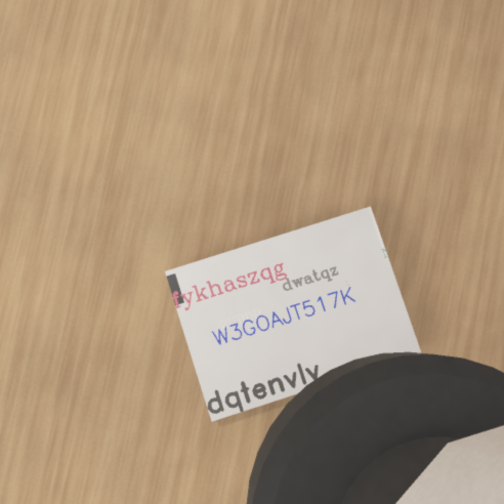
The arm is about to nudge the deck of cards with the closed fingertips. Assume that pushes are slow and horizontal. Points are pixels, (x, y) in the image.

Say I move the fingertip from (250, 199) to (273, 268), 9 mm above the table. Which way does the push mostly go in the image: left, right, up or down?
down

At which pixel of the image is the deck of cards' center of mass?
(290, 312)

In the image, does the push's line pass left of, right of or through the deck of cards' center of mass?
Through it

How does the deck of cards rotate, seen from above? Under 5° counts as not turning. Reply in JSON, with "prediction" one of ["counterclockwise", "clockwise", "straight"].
{"prediction": "straight"}
